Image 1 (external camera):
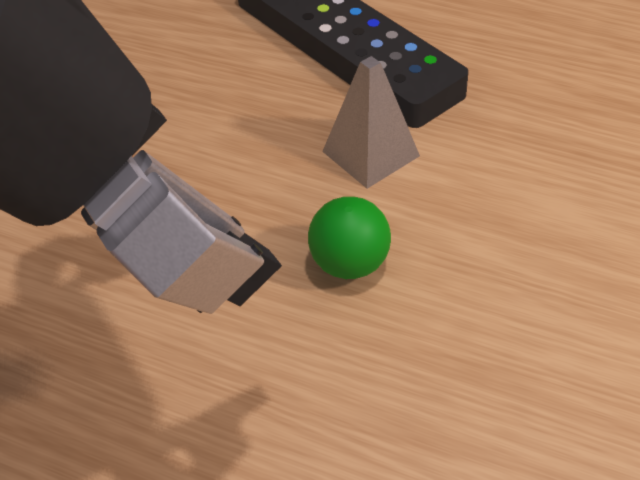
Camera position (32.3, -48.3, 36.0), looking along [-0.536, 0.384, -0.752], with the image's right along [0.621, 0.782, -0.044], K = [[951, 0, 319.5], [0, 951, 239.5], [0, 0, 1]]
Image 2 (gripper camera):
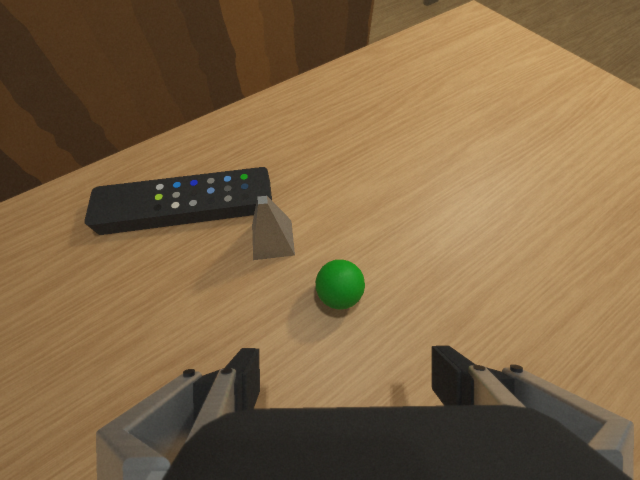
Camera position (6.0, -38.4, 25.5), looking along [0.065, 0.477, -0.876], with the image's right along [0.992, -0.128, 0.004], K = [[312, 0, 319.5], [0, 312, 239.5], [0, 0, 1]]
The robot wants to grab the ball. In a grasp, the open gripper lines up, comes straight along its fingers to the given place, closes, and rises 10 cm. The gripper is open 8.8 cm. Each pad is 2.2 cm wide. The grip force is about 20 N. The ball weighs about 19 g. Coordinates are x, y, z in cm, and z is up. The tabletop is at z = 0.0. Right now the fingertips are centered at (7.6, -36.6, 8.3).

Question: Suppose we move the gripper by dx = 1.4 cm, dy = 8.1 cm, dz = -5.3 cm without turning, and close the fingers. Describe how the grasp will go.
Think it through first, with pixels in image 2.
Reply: Open fingertips: (284, 265) and (396, 264)
Their height above the table: 3.0 cm
Way in: clear.
The fingers overlap it by 1.6 cm from their tips.
Width at the pads: 3.6 cm
Once gripped, the pads press on it about 15° from head-on.
Weight: about 19 g
Center of mass: (340, 284)
The pads can hold that.
Answer: It's held firmly, and lifts cleanly.

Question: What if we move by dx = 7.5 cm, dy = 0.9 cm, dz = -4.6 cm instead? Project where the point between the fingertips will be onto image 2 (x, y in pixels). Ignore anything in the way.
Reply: (447, 346)

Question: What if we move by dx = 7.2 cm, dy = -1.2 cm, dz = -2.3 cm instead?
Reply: (469, 378)
